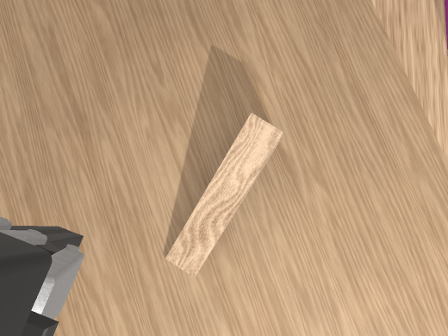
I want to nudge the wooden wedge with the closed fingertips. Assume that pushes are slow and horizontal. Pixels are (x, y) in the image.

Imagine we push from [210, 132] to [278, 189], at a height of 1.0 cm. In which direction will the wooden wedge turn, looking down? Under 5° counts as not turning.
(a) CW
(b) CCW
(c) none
a
